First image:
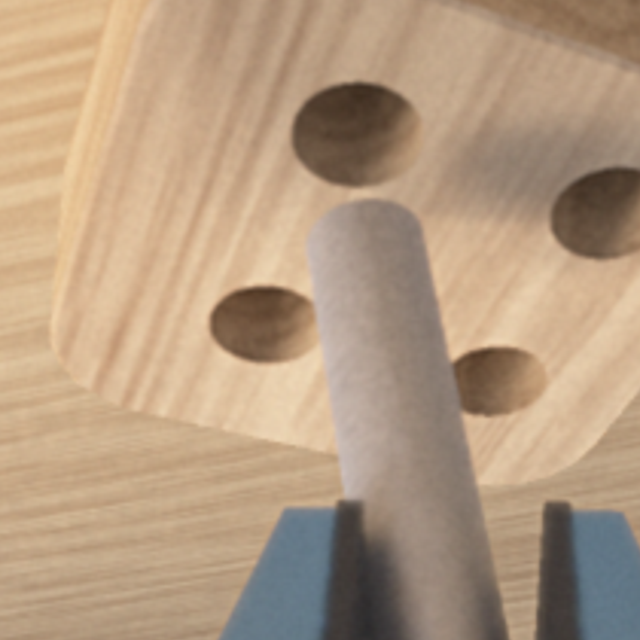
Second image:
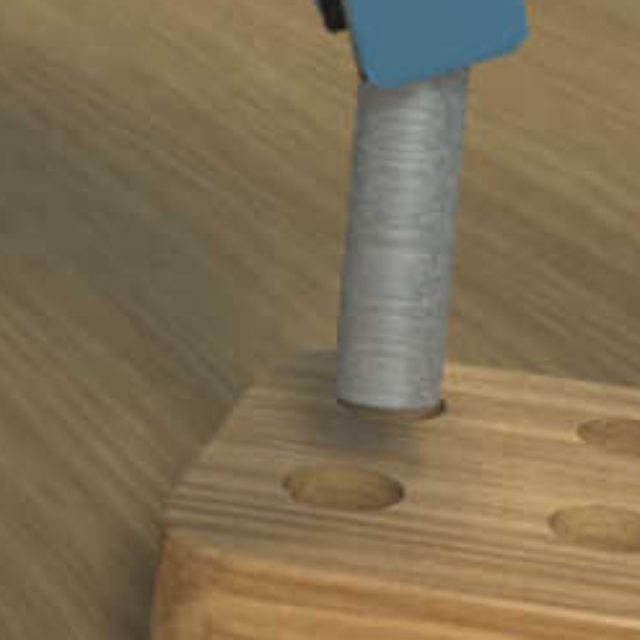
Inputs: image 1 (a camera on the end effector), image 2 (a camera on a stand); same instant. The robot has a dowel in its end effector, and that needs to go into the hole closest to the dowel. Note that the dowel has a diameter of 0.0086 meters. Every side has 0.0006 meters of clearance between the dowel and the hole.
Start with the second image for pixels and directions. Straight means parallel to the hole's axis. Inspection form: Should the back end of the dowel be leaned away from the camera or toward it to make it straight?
The back end should be leaned 6° toward the camera.

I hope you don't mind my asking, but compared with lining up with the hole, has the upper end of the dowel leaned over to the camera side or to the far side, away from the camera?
Far side

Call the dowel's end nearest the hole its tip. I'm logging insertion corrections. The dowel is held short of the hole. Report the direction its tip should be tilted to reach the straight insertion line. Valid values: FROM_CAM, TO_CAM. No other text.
FROM_CAM

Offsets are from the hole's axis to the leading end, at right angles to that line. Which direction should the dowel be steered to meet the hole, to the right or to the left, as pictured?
It should be steered to the left.

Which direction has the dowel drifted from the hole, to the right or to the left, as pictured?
It has drifted to the right.

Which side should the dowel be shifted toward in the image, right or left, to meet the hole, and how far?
Left, 2.7 mm

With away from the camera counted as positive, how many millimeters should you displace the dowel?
-0.8 mm

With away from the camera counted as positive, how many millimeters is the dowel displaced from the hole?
0.8 mm

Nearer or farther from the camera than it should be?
farther
